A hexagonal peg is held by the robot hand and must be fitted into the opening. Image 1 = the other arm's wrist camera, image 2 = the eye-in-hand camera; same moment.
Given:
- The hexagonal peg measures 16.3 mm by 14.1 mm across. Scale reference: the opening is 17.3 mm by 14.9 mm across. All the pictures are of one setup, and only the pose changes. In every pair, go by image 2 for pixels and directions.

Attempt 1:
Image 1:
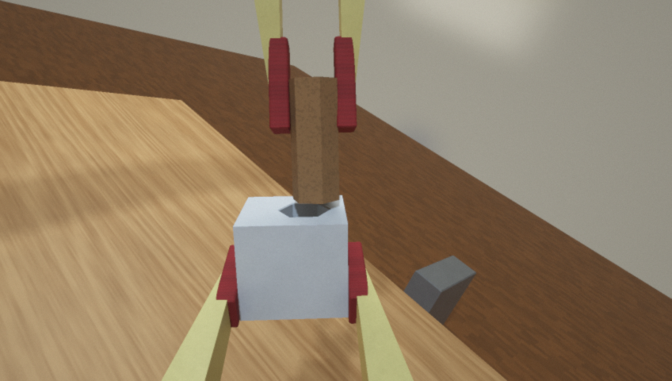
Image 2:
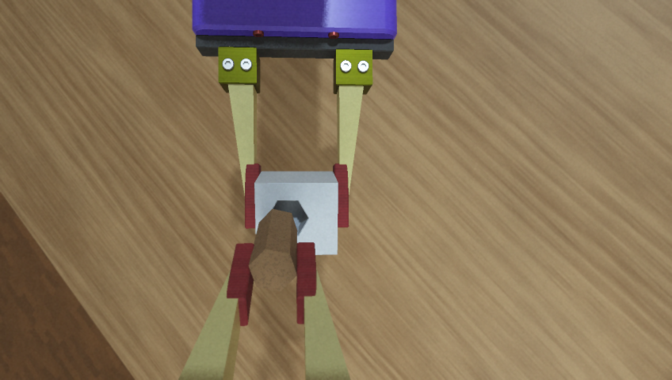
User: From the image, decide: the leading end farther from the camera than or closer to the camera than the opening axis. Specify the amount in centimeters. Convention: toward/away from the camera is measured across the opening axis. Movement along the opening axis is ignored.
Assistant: farther, 0.3 cm
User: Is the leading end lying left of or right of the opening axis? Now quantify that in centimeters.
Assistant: left, 0.3 cm
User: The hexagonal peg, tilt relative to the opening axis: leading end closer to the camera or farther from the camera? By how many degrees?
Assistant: closer, 5.4°
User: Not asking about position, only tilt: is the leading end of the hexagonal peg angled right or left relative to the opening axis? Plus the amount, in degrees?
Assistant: left, 1.3°
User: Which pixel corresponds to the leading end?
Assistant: (278, 226)
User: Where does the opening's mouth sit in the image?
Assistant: (288, 218)
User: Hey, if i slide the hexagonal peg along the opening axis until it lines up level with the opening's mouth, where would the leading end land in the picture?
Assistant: (278, 224)

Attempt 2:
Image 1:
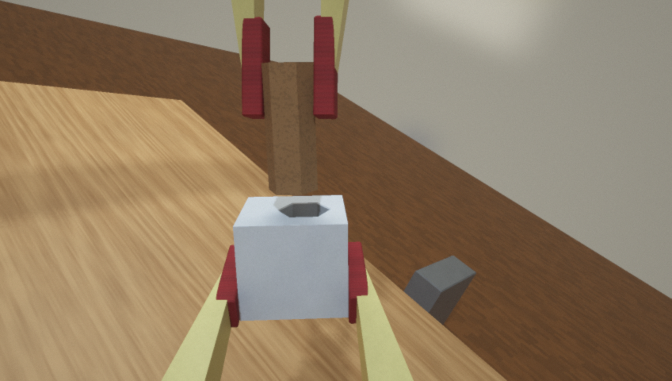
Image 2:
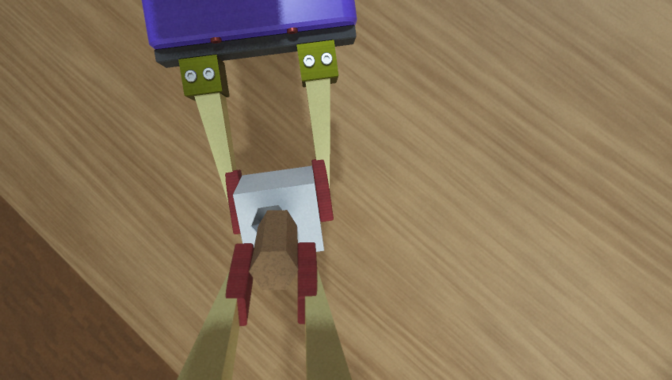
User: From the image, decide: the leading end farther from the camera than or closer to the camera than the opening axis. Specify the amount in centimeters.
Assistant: closer, 0.2 cm
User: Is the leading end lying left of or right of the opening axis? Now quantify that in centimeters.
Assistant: right, 0.3 cm
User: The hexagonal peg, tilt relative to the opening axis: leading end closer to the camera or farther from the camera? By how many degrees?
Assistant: closer, 0.4°
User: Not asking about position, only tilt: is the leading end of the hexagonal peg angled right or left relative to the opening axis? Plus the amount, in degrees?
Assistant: left, 0.8°
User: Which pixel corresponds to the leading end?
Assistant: (277, 226)
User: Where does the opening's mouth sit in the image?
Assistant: (271, 223)
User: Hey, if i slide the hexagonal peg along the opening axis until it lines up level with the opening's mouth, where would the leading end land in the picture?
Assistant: (278, 219)

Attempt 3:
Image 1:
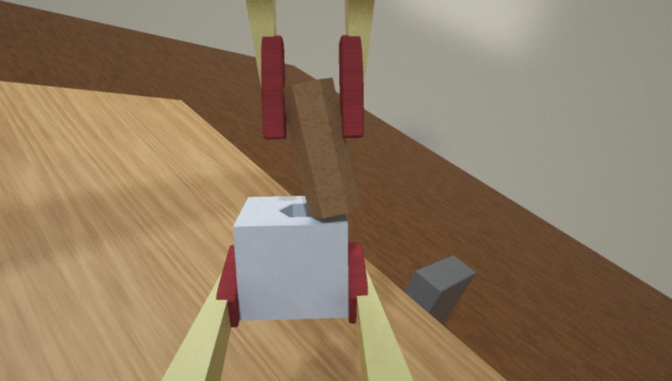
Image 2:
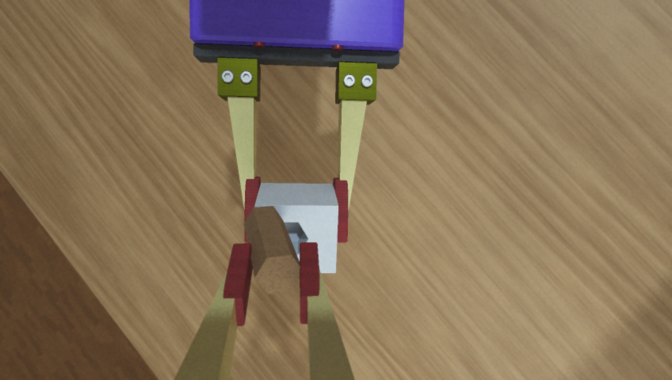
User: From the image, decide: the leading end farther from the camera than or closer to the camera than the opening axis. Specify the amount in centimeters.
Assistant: closer, 0.7 cm
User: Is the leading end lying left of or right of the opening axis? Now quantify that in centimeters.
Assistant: left, 1.1 cm
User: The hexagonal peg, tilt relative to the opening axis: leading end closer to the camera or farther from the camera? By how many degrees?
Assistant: closer, 3.3°
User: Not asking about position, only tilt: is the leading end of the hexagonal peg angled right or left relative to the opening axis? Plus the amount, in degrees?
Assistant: left, 12.1°
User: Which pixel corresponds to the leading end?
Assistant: (263, 222)
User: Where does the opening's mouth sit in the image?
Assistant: (287, 238)
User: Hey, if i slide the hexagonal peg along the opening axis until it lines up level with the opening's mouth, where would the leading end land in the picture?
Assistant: (264, 220)
